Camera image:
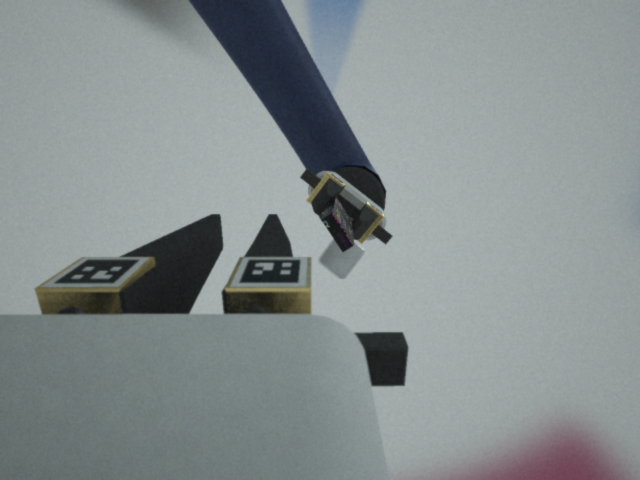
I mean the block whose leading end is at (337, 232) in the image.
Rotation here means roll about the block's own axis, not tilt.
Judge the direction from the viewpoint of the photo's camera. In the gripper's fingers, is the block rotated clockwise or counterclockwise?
Clockwise
